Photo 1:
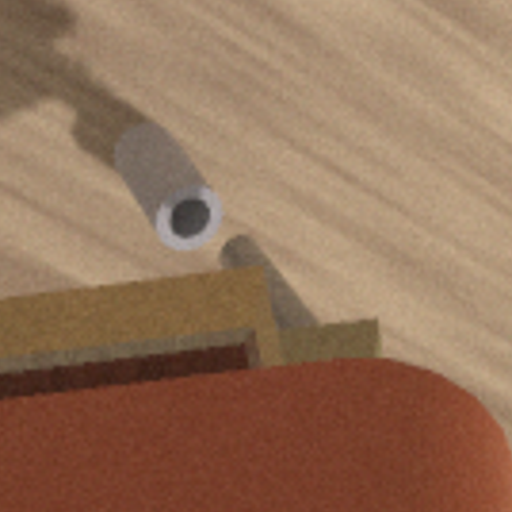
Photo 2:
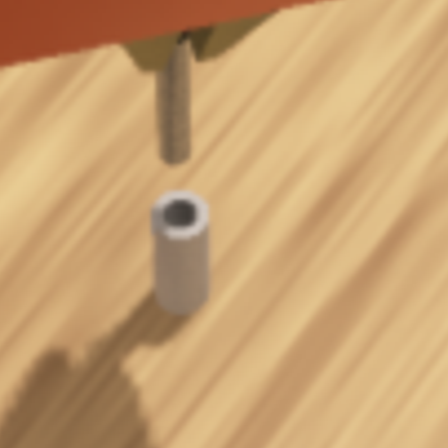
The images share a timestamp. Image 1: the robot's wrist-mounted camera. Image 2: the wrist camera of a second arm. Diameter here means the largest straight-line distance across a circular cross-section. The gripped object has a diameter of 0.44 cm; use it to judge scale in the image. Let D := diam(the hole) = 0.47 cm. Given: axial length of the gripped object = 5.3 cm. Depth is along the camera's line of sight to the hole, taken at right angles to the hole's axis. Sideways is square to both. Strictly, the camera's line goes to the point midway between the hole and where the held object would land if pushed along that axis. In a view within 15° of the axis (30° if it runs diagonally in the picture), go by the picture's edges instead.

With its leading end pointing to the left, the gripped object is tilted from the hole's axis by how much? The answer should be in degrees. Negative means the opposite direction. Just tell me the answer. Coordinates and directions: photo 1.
1
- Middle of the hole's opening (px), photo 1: [189, 218]
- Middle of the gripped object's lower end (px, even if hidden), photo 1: [237, 252]
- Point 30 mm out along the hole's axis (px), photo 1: [284, 355]
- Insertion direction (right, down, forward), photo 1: [-0.41, -0.24, 0.88]
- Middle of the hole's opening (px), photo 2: [180, 214]
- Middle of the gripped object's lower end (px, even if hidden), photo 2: [174, 154]
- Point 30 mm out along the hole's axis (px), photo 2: [176, 66]
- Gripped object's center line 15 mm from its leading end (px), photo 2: [172, 77]
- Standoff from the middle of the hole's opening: 10 mm
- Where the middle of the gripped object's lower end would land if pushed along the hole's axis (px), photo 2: [175, 201]
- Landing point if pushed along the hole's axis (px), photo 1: [207, 211]
